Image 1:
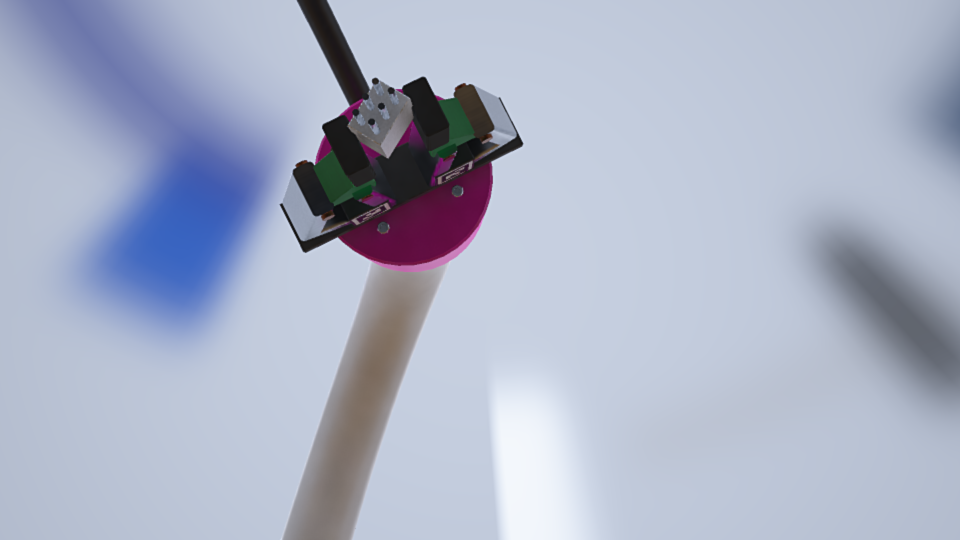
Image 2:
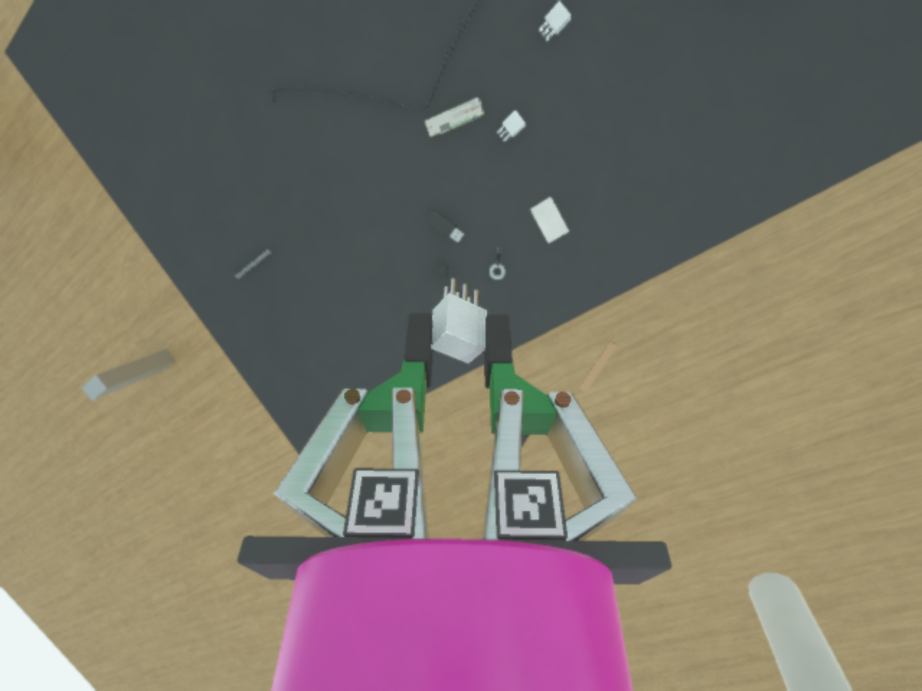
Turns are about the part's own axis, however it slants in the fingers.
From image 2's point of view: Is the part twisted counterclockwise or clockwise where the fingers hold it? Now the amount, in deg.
32 deg clockwise
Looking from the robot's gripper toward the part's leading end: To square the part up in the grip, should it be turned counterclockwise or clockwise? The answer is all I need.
Counterclockwise
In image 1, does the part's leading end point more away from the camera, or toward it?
Toward
